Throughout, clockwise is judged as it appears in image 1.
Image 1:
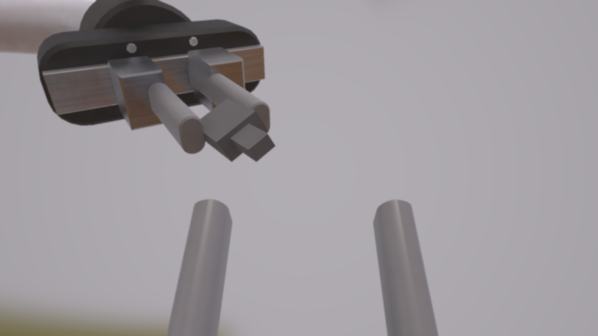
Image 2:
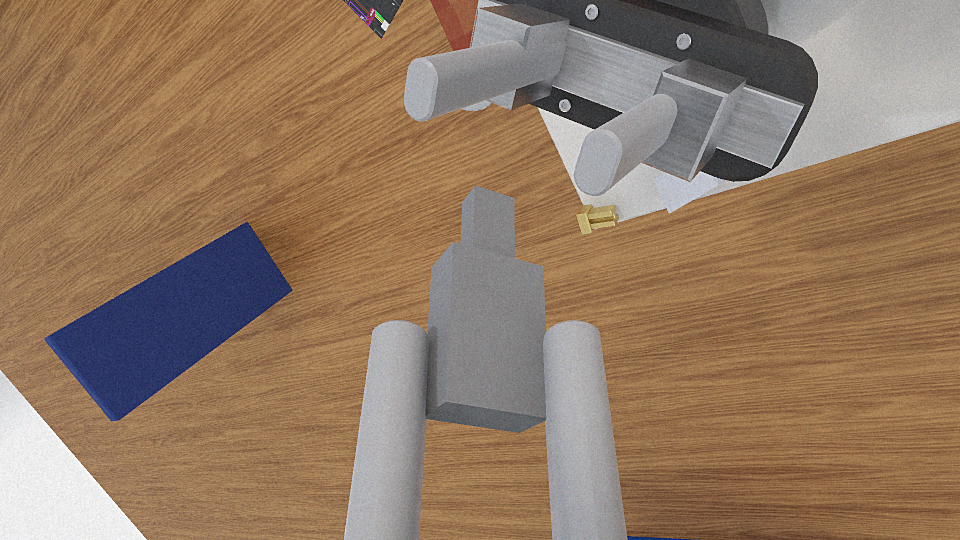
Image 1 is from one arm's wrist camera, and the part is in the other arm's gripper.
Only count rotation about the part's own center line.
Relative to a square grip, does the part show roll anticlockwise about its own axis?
yes
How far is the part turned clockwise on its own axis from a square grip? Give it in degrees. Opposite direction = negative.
-27
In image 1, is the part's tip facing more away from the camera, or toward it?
toward
